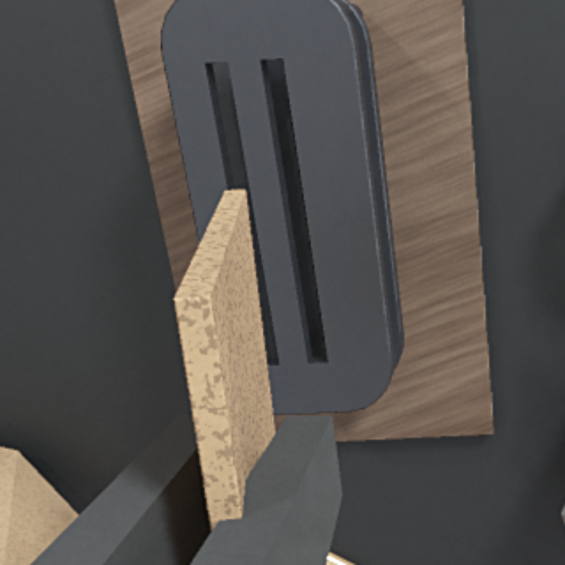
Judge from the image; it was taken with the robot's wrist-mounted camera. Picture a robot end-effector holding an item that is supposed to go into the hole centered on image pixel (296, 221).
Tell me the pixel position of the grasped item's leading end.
(257, 360)
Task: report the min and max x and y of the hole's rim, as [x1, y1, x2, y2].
[259, 58, 328, 363]
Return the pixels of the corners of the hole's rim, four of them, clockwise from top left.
(259, 59), (283, 58), (328, 362), (307, 363)
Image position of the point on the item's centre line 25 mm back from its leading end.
(252, 400)
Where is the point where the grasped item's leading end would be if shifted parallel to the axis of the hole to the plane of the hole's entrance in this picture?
(298, 313)
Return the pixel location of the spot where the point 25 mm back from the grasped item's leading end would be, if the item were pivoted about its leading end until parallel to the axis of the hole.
(219, 401)
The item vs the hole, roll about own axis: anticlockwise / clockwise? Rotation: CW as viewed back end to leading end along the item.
clockwise
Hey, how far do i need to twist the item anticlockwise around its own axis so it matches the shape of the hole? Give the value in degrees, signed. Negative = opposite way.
3
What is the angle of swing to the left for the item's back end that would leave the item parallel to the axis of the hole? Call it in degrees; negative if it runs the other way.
13
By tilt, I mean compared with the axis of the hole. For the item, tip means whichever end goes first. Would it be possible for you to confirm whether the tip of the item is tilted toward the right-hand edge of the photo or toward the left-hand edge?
It is tilted toward the left-hand edge.
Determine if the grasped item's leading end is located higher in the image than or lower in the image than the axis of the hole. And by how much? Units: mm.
21.4 mm lower
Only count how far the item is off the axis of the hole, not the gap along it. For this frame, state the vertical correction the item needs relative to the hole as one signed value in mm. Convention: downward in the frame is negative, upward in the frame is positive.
+21.4 mm
